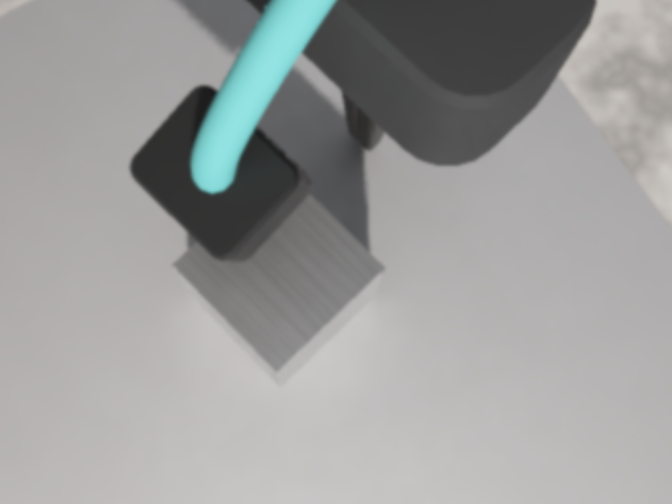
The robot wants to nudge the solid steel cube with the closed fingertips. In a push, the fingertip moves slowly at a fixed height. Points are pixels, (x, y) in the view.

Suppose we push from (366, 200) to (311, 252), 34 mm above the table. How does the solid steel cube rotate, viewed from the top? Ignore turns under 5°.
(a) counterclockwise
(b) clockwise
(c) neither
c
